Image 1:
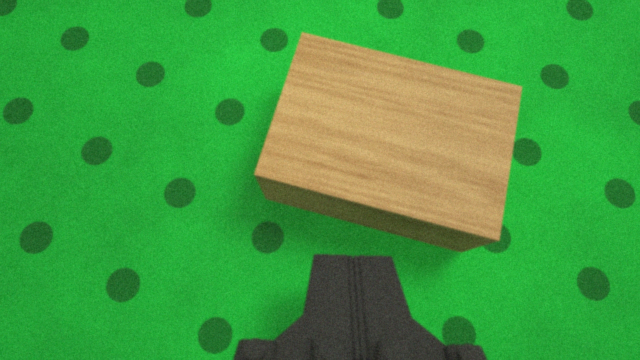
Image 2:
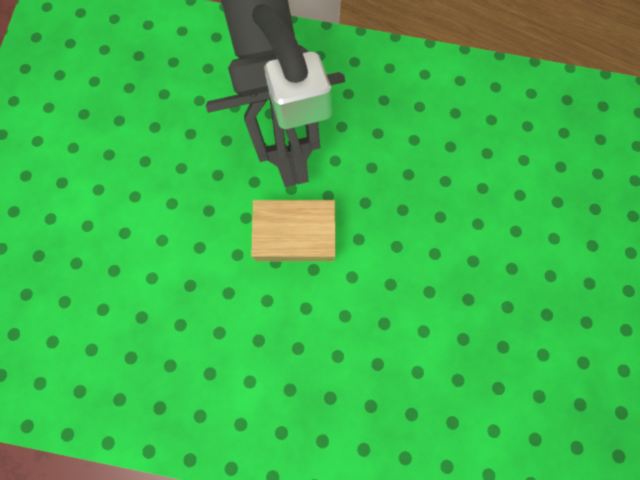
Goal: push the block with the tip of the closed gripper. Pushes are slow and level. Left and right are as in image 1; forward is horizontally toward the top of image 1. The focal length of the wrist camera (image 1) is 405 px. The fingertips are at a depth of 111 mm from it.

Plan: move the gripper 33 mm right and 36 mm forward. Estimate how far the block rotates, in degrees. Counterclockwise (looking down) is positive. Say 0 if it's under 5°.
37

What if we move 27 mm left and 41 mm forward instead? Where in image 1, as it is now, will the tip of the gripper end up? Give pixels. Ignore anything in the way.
(258, 141)
